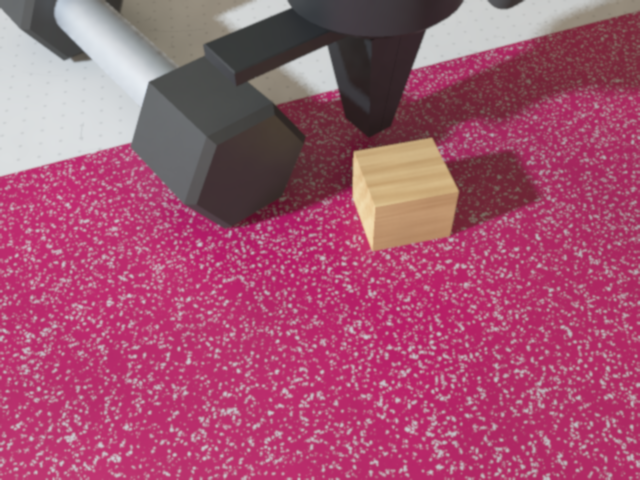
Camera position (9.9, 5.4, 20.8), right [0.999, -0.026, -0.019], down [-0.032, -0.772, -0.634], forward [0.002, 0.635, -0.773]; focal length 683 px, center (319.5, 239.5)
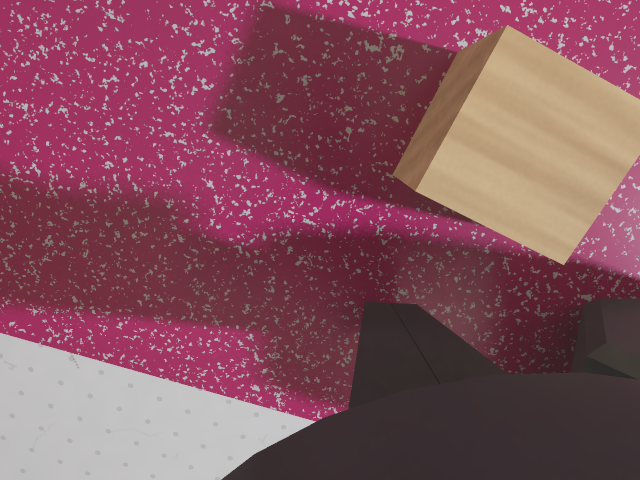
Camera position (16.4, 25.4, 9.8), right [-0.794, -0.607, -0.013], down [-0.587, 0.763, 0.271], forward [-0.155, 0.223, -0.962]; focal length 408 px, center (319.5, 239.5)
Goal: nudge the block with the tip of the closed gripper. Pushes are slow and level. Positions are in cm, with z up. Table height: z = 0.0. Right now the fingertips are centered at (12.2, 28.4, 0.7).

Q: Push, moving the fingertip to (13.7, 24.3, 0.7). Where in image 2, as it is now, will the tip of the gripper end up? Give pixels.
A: (458, 159)

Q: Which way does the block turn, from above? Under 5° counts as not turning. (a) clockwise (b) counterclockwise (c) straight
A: a

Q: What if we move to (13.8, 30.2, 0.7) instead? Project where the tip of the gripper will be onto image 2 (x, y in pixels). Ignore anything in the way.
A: (294, 347)

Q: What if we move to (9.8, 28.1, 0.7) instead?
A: (469, 376)
